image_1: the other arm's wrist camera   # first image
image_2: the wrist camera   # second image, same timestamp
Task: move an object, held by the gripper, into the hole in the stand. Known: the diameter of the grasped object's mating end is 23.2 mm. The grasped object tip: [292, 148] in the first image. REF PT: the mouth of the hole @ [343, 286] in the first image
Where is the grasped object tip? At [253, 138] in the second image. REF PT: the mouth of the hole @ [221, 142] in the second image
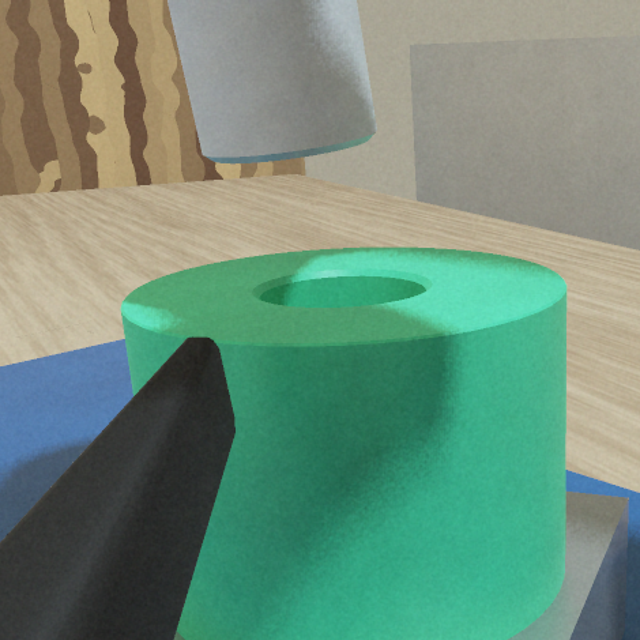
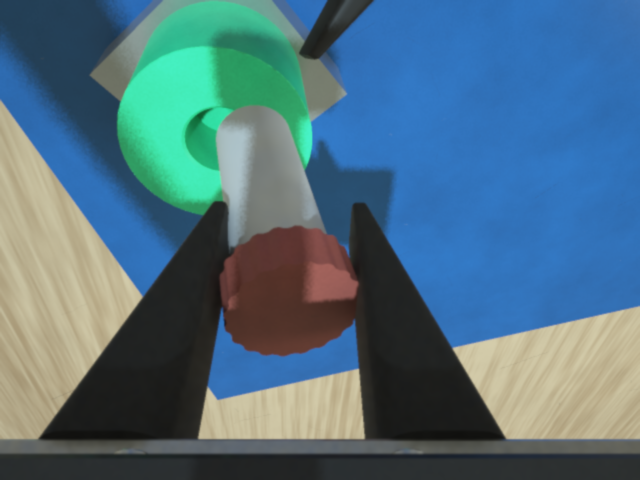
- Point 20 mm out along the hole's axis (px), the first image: [334, 158]
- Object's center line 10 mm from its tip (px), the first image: [277, 70]
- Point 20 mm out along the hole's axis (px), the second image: [218, 172]
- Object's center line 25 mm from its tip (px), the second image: [264, 183]
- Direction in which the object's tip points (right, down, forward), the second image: [-0.22, -0.65, 0.73]
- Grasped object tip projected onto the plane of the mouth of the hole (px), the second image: [253, 105]
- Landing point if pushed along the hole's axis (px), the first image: [306, 315]

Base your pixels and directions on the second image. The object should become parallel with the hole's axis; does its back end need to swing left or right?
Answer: Left

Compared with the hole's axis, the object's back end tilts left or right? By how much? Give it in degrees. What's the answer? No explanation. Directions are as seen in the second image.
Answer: 6° right

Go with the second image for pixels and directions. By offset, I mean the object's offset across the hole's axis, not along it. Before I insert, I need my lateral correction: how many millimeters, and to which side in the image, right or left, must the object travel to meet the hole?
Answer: 10.6 mm, left

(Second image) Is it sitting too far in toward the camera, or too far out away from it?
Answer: Too far in toward the camera

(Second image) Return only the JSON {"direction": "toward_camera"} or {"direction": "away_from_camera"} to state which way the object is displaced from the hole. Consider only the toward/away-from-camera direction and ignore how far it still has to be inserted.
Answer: {"direction": "toward_camera"}

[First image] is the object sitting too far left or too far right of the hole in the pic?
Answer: too far left

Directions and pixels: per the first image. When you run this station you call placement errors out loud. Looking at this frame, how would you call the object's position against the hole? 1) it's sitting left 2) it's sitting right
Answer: 1
